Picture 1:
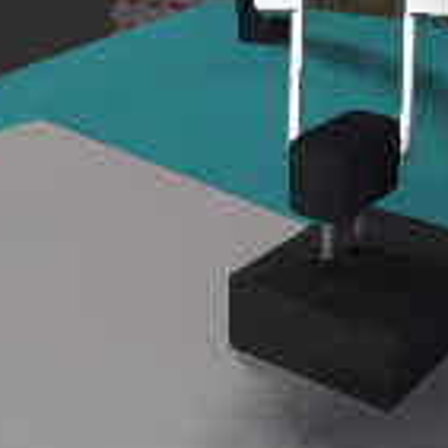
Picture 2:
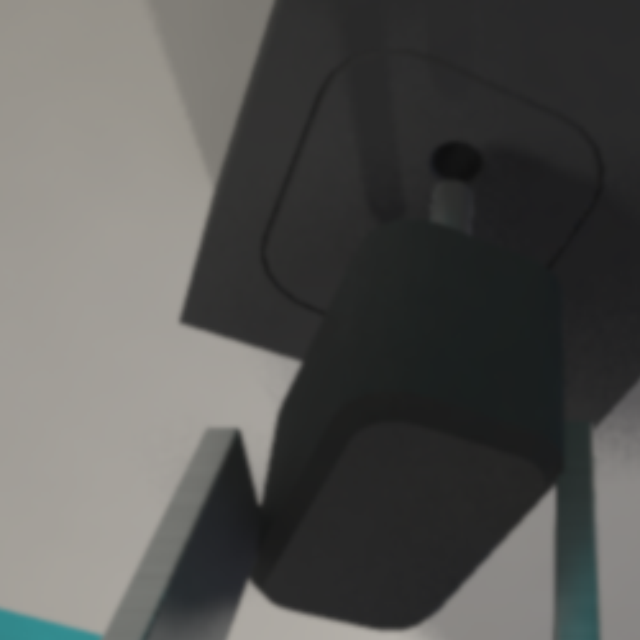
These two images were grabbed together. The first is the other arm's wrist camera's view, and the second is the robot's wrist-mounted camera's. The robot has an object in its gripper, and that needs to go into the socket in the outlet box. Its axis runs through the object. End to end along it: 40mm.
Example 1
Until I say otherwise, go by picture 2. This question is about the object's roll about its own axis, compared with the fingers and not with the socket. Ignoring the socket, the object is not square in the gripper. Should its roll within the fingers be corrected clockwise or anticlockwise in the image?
Anticlockwise

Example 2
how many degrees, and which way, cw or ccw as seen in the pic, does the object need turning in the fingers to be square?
29° ccw
